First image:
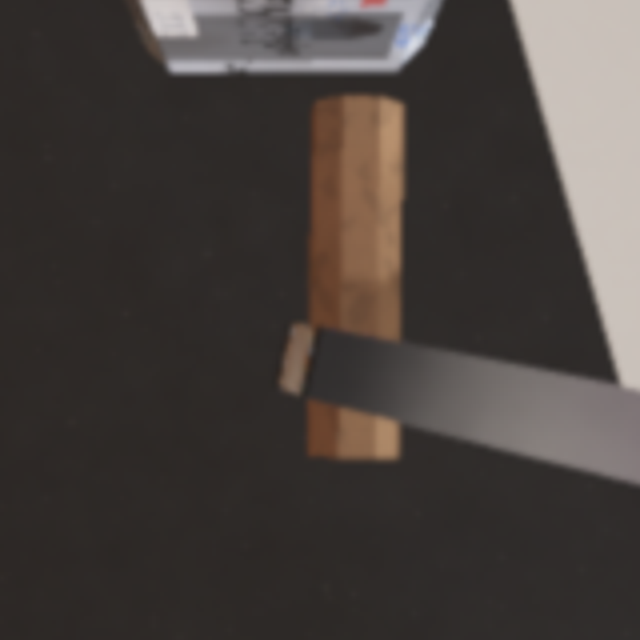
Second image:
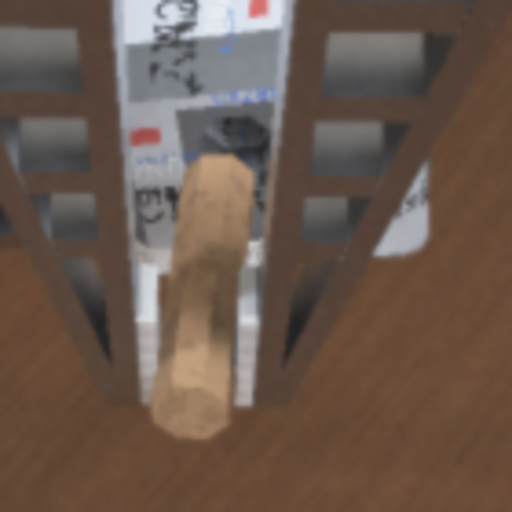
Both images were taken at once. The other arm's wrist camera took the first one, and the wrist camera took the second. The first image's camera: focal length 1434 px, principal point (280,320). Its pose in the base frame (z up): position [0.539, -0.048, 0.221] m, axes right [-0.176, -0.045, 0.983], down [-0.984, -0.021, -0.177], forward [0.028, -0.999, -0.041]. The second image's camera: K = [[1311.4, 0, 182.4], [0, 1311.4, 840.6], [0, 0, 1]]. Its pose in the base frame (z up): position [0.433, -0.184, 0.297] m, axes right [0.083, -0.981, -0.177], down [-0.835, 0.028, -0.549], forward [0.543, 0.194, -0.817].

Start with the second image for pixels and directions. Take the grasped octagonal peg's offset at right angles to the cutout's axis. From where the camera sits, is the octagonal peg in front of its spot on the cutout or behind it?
in front

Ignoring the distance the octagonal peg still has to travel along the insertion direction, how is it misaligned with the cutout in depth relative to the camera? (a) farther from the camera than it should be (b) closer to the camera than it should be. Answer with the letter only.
b

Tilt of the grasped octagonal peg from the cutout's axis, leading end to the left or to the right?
Right

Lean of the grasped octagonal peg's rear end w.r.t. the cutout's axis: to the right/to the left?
Left
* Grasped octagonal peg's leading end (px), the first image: (357,106)
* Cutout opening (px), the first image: (333,29)
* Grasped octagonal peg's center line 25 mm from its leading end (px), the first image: (352,417)
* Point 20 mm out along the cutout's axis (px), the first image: (334,273)
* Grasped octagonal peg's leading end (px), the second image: (219,184)
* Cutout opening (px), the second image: (237,151)
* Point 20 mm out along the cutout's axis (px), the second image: (230,299)
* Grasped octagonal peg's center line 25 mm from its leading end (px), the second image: (193,385)
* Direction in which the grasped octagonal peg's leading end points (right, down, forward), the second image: [0.11, -0.92, 0.37]
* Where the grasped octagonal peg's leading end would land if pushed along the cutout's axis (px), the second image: (221,137)
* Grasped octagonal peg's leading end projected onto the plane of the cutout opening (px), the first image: (356,25)

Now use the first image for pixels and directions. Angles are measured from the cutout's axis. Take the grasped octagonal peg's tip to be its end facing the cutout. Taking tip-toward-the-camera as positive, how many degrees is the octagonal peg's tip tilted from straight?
-3.4 degrees

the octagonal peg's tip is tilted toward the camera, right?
no
